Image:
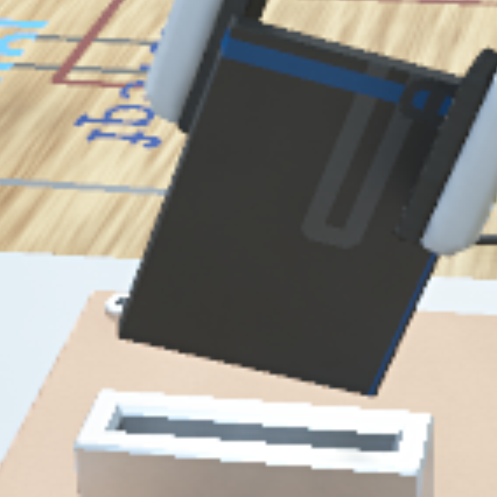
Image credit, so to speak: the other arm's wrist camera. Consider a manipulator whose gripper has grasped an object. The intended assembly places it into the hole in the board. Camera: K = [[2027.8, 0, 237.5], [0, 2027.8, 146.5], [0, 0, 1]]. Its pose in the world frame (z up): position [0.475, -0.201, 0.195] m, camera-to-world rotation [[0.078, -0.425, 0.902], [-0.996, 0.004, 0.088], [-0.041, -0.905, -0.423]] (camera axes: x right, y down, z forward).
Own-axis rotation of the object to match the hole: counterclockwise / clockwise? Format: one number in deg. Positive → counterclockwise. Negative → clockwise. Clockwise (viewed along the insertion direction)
-16
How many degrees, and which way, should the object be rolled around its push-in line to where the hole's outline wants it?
16° clockwise.
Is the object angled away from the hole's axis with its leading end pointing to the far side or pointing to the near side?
far side
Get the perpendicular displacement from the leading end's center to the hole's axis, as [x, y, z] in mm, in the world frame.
[0.3, -0.4, 0.0]
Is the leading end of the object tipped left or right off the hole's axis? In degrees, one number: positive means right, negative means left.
-21
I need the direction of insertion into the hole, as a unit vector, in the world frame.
[0.00, 0.00, -1.00]
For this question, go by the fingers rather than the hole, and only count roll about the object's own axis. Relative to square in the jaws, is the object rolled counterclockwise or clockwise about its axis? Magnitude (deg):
25° counterclockwise
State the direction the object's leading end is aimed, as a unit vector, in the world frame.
[0.05, 0.36, -0.93]
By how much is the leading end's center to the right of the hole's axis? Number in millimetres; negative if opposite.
-0.4
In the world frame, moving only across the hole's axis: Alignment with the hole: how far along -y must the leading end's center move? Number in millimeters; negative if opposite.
0.4
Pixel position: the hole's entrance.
(254, 427)
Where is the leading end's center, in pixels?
(246, 362)
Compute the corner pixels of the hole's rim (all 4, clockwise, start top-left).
(122, 407), (396, 427), (391, 448), (113, 427)
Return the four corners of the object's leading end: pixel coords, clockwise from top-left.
(116, 325), (372, 384), (374, 399), (116, 339)
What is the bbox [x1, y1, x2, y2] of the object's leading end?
[116, 325, 374, 399]
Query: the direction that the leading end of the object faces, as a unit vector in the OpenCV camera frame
[-0.32, 0.82, 0.47]
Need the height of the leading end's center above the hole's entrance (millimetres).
7.0
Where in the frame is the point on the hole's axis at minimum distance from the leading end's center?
(251, 360)
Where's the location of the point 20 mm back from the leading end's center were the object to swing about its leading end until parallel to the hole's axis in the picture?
(237, 158)
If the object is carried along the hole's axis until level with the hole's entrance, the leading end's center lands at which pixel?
(250, 429)
